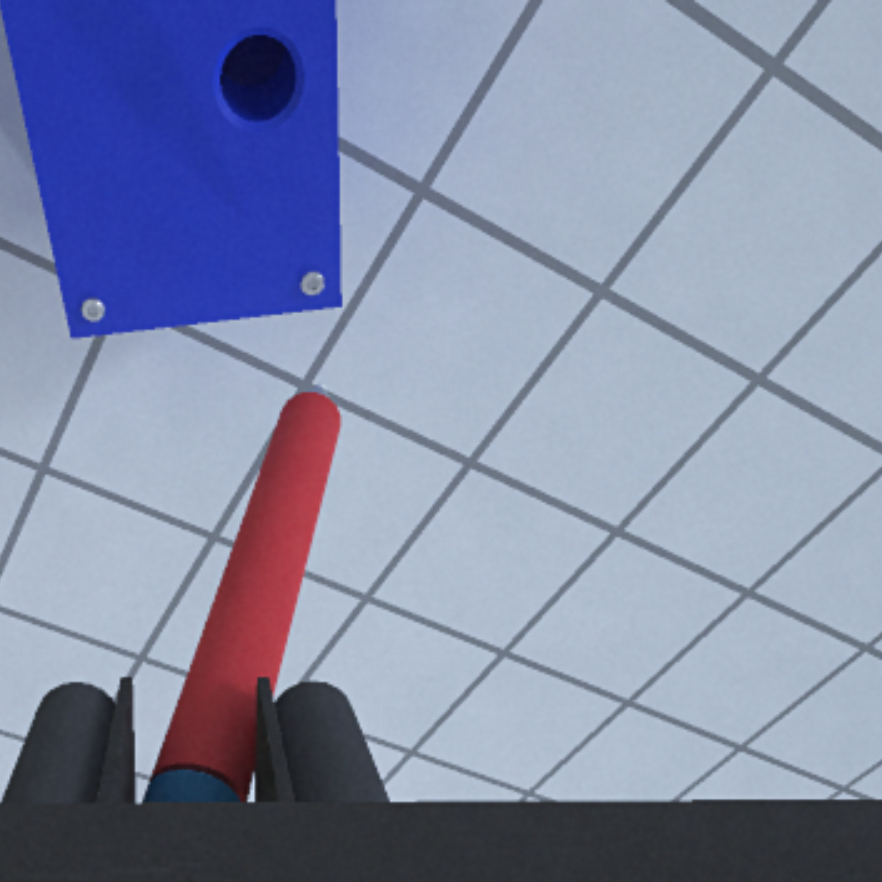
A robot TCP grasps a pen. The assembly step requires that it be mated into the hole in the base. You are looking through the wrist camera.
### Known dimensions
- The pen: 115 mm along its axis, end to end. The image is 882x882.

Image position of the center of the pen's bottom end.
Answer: (320, 386)

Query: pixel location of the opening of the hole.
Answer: (258, 81)

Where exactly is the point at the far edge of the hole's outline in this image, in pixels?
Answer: (267, 122)

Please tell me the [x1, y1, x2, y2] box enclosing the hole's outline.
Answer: [220, 36, 296, 123]

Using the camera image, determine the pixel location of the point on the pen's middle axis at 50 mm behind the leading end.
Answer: (276, 532)

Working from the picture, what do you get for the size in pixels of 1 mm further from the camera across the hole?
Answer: 6.7

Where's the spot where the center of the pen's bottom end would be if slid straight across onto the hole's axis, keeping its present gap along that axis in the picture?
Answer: (265, 110)

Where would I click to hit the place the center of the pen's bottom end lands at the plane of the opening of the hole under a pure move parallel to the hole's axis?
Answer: (311, 341)

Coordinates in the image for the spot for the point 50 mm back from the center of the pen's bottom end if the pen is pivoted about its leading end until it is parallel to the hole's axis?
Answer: (355, 545)

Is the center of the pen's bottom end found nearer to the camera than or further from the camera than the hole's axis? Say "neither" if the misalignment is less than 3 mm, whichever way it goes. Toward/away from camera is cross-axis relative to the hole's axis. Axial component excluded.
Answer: further

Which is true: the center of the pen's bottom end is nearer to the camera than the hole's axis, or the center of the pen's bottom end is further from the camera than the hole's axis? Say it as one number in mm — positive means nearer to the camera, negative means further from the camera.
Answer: -47

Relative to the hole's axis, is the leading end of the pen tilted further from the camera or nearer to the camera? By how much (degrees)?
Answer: further, 5 degrees

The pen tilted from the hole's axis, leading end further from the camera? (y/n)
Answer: yes

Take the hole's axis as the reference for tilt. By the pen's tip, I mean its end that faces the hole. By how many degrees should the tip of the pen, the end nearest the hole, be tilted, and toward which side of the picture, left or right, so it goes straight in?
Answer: 12° to the left
